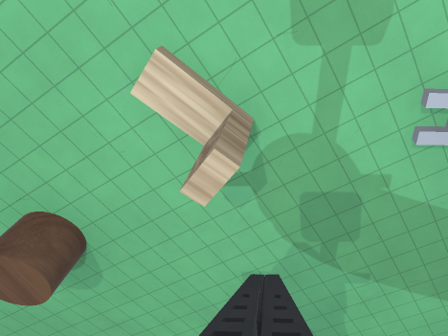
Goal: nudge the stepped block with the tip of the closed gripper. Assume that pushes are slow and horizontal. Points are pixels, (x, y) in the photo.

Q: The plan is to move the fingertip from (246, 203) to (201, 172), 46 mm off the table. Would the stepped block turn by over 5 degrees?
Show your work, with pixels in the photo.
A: In the photo, it goes mostly left.
The center of mass is at (207, 131). Projected to the push's height, it's at (200, 144).
The push's line passes below the center of mass.
Pushing left, below the center of mass, turns it clockwise.
Answer: Yes.
